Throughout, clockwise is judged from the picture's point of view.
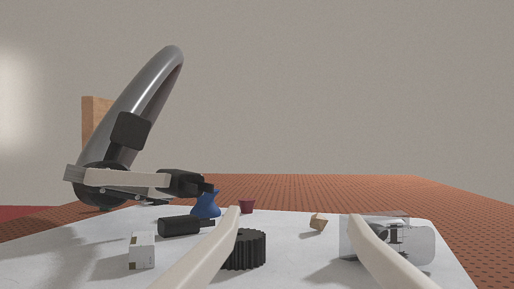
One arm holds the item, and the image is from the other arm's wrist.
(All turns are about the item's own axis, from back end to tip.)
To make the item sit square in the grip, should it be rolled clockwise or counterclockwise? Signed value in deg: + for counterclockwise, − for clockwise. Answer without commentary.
-13

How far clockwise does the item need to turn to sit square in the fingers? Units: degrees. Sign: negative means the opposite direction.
+13
